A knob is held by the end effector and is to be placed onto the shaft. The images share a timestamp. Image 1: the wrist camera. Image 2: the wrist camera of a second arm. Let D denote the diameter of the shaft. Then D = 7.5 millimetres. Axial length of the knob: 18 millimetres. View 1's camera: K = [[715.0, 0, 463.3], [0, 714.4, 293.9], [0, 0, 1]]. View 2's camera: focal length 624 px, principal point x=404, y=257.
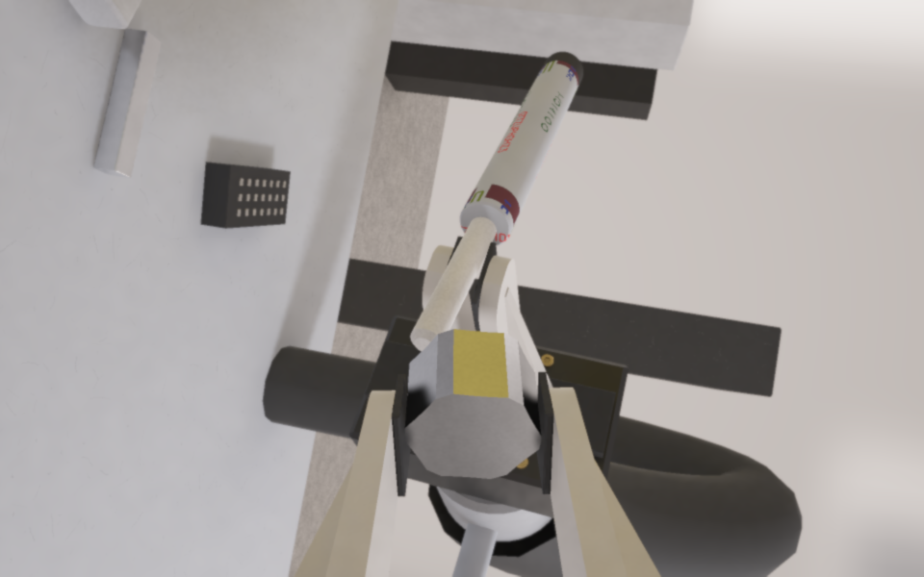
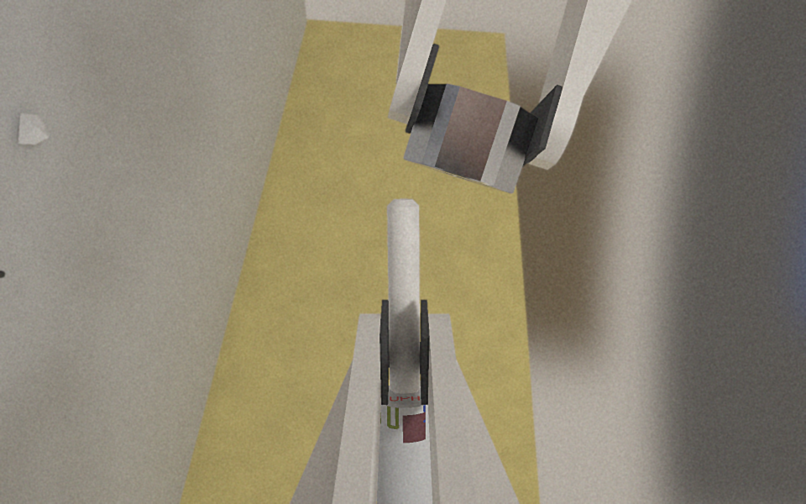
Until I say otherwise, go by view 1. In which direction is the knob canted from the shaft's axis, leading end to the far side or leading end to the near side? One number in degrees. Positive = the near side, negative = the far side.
-7

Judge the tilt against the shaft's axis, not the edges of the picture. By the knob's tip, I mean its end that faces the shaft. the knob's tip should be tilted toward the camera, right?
yes

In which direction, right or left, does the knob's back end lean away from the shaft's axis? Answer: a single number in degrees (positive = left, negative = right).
-17

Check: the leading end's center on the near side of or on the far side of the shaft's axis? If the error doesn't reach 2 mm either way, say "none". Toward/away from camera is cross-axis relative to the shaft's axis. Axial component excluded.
near side

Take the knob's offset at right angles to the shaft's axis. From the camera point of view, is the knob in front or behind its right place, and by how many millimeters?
In front, 4.6 mm

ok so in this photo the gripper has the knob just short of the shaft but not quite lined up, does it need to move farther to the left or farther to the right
farther to the left
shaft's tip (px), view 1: x=423, y=345
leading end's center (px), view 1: x=471, y=372
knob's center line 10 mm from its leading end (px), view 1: x=472, y=407
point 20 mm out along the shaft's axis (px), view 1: x=389, y=411
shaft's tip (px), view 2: x=403, y=199
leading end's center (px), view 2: x=457, y=176
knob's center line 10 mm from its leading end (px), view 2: x=471, y=135
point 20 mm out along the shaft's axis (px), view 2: x=402, y=112
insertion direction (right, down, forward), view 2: [0.01, 0.99, 0.16]
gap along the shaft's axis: 5.1 mm
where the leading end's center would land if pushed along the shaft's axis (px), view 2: x=457, y=198
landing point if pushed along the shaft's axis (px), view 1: x=478, y=355

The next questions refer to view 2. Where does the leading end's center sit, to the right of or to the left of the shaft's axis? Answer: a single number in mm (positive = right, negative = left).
12.8
